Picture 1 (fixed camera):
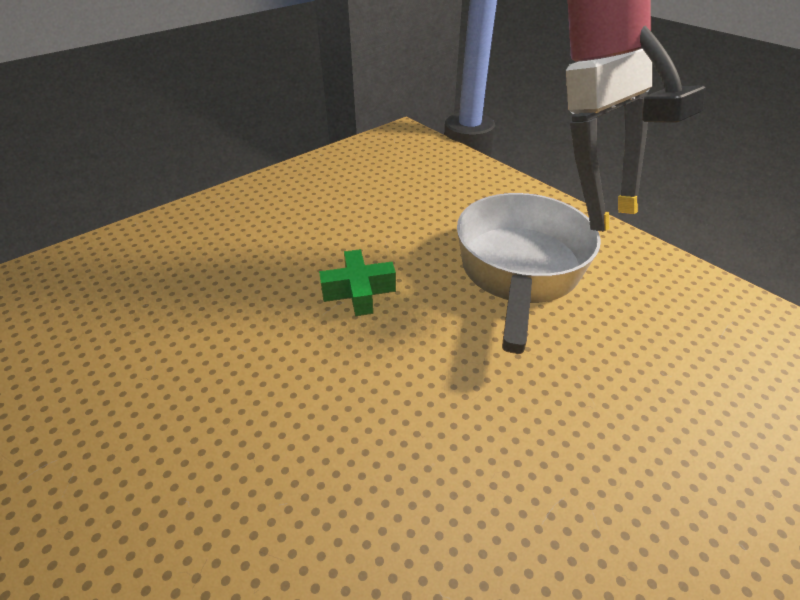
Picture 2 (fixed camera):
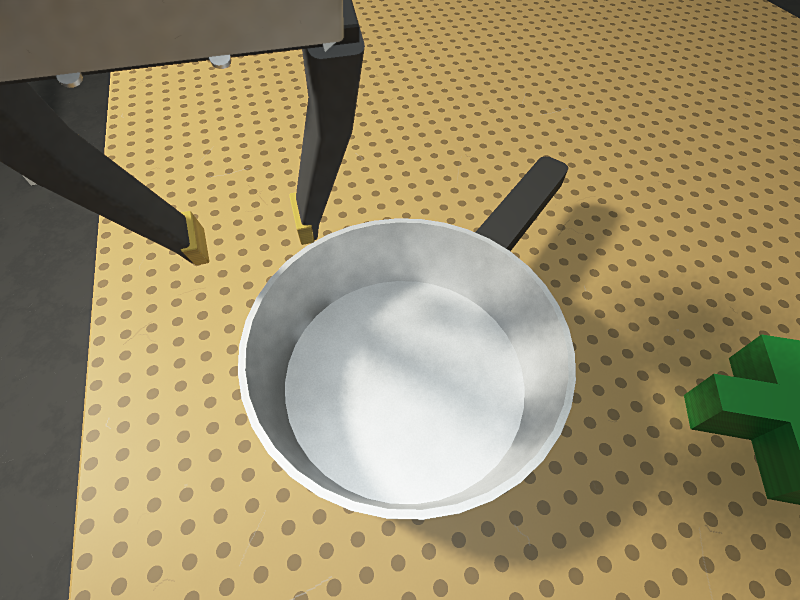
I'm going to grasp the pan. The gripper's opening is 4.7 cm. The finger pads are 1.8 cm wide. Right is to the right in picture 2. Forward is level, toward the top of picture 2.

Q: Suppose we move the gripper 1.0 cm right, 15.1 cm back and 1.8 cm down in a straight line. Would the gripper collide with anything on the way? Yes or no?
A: No
